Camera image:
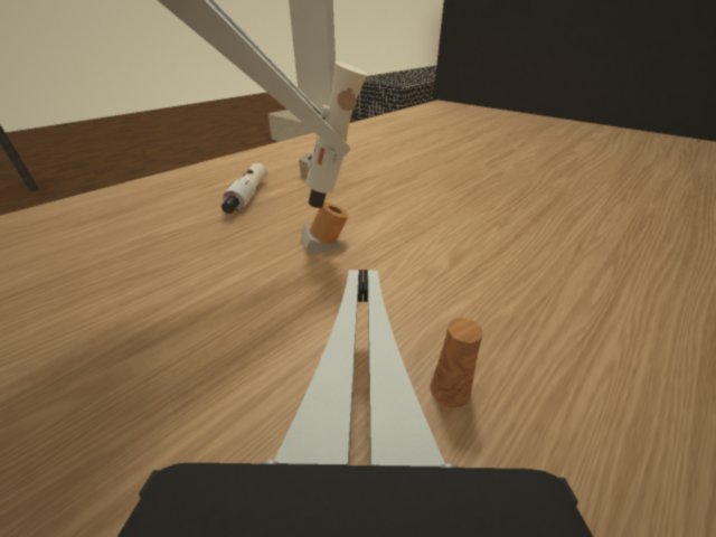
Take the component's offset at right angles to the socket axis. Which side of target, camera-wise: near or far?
Near.
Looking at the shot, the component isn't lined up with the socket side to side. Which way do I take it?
Right
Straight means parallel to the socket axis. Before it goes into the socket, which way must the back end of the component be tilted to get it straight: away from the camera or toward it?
The back end must be tilted 9.2° away from the camera.
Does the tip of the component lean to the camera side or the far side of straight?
It leans to the far side, by 9.2°.
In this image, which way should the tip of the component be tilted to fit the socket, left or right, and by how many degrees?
Left, 7.5 degrees
